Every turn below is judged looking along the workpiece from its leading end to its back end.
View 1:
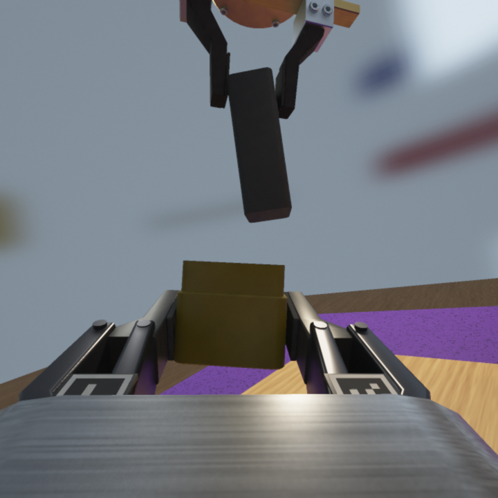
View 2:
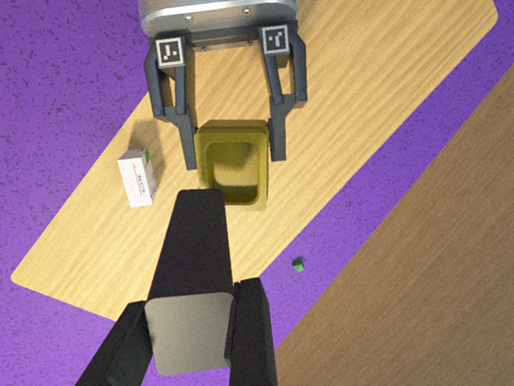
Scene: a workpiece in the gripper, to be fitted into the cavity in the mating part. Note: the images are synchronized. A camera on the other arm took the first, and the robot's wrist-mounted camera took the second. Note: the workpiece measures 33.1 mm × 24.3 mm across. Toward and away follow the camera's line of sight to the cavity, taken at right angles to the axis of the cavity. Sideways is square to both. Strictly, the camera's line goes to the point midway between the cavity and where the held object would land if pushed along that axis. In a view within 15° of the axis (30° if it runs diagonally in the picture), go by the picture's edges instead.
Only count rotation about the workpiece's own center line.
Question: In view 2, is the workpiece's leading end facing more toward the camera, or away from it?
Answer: Away
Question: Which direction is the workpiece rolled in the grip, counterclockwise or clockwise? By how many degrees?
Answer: Counterclockwise, 18 deg
